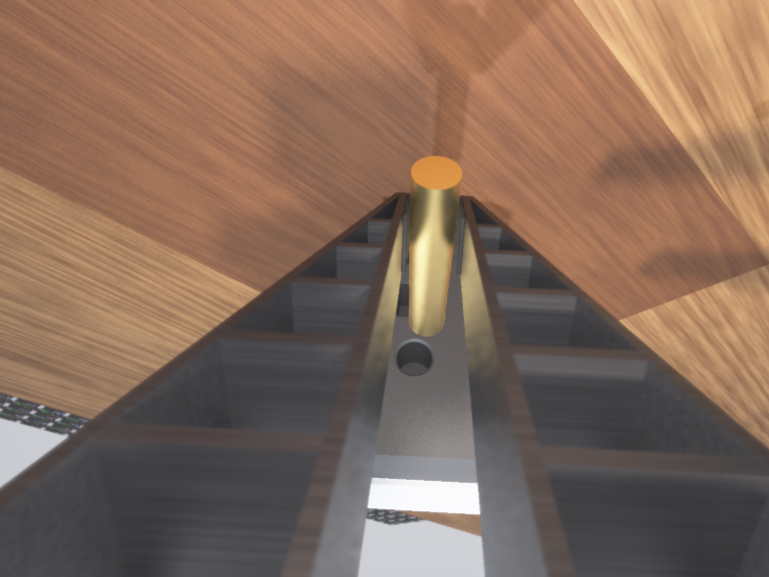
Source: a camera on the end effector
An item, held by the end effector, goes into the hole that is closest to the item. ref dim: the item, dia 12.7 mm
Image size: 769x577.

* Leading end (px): (426, 320)
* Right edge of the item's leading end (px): (444, 321)
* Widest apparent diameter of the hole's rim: 35 px
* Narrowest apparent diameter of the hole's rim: 33 px
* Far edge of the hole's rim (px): (415, 340)
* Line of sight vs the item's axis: 31°
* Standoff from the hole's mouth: 29.2 mm
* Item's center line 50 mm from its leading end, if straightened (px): (431, 225)
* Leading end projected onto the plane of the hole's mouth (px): (424, 358)

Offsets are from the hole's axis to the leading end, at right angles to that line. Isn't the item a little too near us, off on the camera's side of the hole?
Yes

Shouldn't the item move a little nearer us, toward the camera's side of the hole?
No
